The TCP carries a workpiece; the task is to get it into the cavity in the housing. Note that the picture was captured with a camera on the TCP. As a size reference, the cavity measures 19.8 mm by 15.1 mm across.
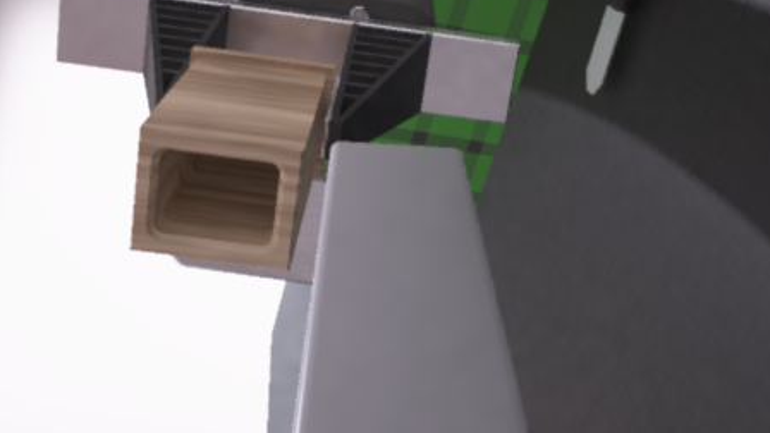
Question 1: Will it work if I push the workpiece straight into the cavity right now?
Not yet. Tilt the workpiece's back end 2 deg left, pivoting on its tip. Turn it 4 deg clockwise, as seen from its back end. Shift the workpiece 26 mm left and 18 mm away from the camera. Then push it straight in.
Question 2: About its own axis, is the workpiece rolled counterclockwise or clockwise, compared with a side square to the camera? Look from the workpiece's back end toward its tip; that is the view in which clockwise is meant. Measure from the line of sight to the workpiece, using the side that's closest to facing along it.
clockwise
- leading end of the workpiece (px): (393, 189)
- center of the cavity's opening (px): (215, 201)
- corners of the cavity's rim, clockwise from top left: (158, 150), (280, 166), (270, 250), (151, 235)
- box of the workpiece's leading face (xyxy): [325, 140, 462, 236]
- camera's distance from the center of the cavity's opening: 14.0 cm
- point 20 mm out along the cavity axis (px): (181, 270)
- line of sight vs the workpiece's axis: 27 deg
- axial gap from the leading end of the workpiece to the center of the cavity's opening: 16 mm
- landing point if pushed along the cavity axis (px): (395, 143)
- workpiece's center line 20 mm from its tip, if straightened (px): (391, 268)
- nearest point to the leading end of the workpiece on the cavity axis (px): (189, 253)
